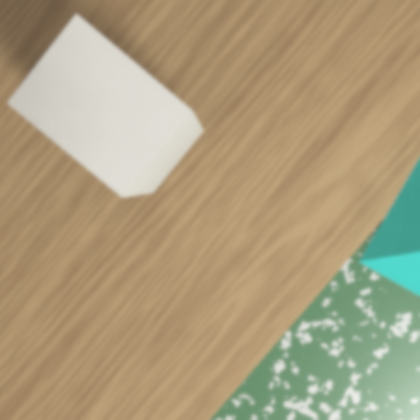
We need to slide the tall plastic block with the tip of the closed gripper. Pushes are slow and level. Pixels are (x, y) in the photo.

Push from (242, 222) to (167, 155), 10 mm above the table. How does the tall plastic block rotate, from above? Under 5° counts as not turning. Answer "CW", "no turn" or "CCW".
no turn
